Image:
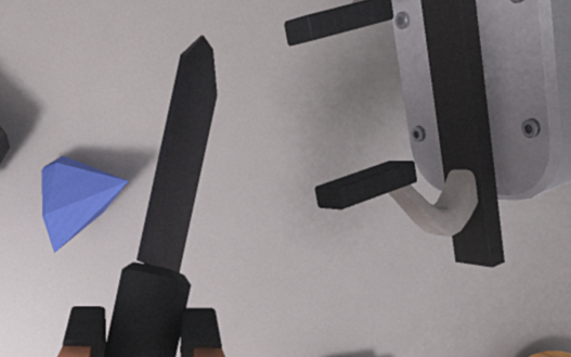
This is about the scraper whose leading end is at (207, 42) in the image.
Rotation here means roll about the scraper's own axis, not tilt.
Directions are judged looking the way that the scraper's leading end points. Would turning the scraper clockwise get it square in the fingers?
Yes
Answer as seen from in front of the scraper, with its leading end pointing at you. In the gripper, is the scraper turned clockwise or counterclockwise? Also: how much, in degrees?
22 degrees clockwise
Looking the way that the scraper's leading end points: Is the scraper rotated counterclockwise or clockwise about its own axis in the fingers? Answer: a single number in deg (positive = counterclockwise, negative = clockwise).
22
